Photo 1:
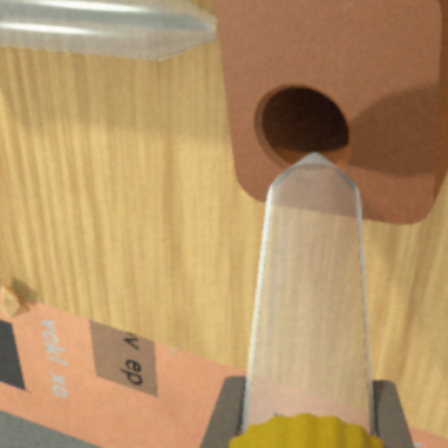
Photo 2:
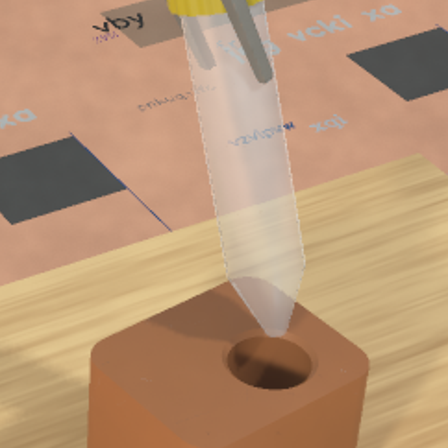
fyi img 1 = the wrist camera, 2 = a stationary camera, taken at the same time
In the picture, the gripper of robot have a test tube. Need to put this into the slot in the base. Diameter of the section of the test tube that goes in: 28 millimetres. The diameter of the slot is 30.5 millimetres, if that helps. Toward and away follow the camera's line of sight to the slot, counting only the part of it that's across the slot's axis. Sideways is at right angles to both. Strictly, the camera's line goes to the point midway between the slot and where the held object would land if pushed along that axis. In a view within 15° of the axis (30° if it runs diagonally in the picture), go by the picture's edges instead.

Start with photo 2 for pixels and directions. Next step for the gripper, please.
Swing the test tube's back end 14° right and 12° toward the camera, pivoting on its tip. Shift the test tube 1.4 mm left and 9.3 mm toward the camera. Then push it straight in.
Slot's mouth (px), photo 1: (302, 132)
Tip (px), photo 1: (314, 162)
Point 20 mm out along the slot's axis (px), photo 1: (280, 163)
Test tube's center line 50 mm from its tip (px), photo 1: (312, 252)
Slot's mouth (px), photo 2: (269, 358)
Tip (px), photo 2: (276, 332)
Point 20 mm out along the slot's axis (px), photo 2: (274, 315)
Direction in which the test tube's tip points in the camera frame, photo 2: [0.21, 0.90, 0.39]
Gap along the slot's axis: 4.8 mm
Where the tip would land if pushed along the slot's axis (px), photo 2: (275, 342)
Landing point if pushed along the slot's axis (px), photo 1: (319, 155)
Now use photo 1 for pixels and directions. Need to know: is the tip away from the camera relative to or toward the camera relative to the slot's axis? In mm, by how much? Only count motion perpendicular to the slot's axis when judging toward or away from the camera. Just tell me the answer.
Away, 3.4 mm
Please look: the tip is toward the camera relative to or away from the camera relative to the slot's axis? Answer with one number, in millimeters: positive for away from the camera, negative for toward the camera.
3.4
